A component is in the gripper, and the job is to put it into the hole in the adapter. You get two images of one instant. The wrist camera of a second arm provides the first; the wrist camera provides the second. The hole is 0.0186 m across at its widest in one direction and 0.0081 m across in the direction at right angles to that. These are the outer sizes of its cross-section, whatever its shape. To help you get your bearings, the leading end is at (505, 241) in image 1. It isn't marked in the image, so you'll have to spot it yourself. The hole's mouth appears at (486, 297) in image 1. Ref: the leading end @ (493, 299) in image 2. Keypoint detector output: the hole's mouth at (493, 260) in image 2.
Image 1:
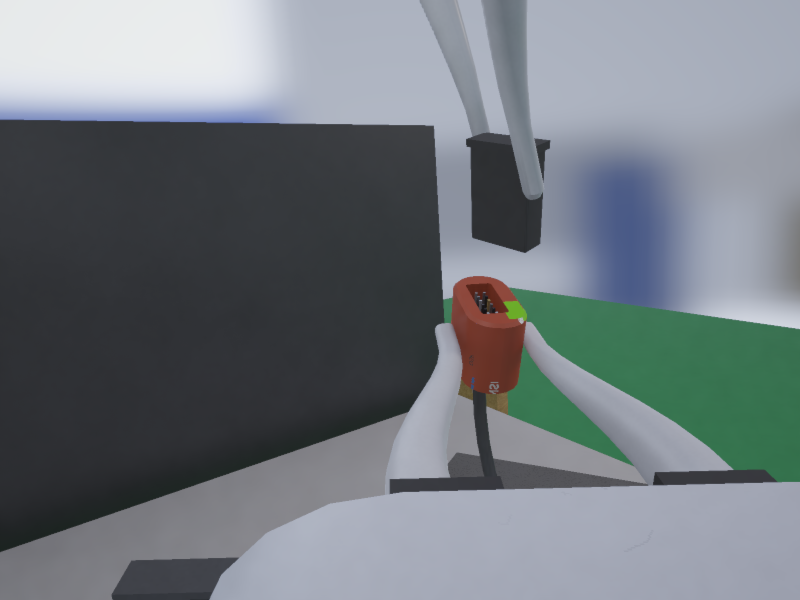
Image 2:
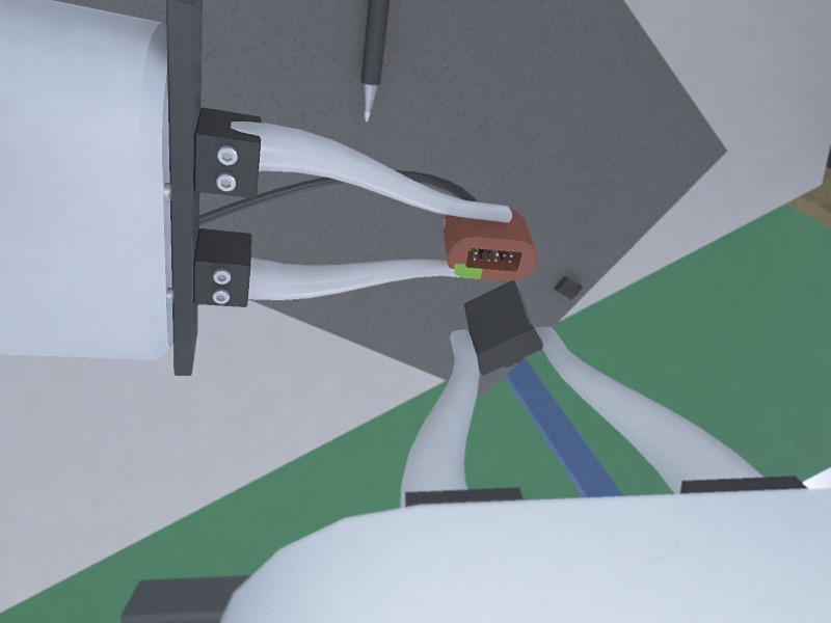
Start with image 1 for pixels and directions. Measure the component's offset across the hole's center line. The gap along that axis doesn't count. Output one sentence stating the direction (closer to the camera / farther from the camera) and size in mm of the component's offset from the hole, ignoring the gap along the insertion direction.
The component is 1.1 mm closer to the camera.
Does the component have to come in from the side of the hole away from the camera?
No
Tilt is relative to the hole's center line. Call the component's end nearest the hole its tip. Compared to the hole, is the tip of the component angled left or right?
Right.
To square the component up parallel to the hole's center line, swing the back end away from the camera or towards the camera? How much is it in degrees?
Away, 2 degrees
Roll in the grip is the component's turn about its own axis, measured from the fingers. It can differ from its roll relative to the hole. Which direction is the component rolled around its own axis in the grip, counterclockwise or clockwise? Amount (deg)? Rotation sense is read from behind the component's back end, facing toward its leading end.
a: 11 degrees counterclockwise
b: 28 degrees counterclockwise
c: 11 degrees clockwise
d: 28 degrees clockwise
b
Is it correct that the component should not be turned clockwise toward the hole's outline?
No
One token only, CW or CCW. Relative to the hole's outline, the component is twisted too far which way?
CCW
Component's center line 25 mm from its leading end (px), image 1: (506, 149)
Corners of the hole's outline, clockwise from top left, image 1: (465, 284), (490, 283), (509, 312), (481, 314)
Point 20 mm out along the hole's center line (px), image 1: (492, 233)
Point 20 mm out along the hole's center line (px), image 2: (502, 295)
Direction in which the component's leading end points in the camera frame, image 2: [-0.03, -0.56, 0.82]
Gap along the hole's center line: 18.5 mm
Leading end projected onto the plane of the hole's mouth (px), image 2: (485, 266)
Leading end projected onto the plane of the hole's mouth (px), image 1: (498, 300)
